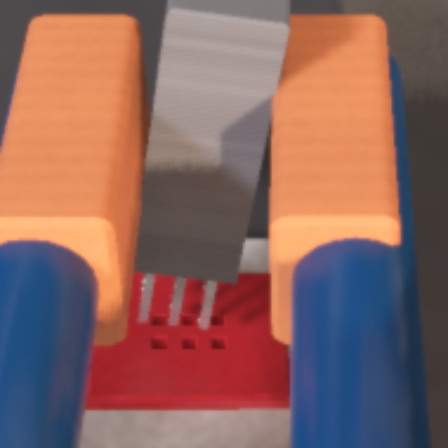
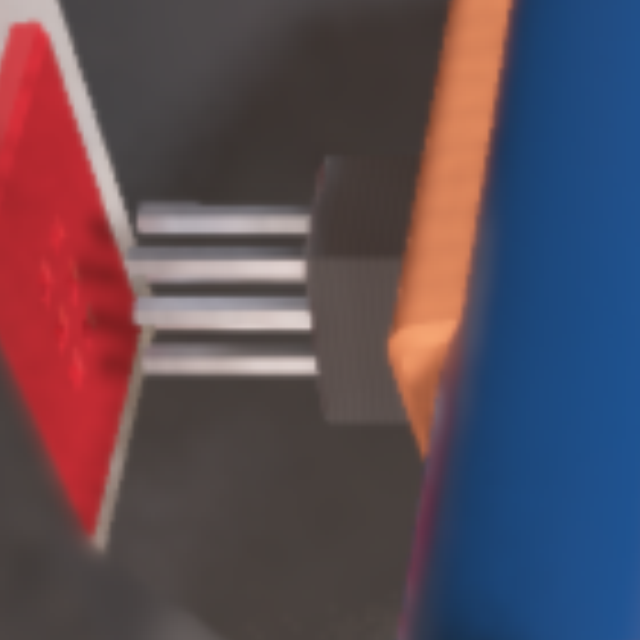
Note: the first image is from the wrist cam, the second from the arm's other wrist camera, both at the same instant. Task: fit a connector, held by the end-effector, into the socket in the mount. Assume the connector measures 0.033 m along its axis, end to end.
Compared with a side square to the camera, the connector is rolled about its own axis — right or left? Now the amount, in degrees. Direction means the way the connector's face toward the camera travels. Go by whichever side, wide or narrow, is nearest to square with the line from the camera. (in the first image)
right, 4 degrees
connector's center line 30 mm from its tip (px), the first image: [224, 30]
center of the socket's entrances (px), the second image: [67, 305]
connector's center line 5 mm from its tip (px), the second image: [271, 289]
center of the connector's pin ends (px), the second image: [142, 288]
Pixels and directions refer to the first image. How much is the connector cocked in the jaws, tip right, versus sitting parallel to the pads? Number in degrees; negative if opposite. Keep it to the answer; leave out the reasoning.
-10
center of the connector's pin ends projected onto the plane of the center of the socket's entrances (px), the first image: [173, 337]
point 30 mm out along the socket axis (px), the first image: [204, 60]
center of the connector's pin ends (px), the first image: [174, 310]
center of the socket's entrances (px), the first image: [189, 330]
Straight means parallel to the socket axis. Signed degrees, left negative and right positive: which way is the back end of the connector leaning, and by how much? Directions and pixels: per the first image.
+5°
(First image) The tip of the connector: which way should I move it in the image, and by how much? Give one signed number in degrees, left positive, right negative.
-5°
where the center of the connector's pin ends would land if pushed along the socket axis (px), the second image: [55, 293]
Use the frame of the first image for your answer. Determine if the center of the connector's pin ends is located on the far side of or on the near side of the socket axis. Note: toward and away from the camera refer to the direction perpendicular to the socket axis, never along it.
near side
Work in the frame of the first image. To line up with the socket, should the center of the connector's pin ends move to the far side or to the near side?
far side
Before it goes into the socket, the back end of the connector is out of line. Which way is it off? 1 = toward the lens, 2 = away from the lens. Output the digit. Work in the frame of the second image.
2
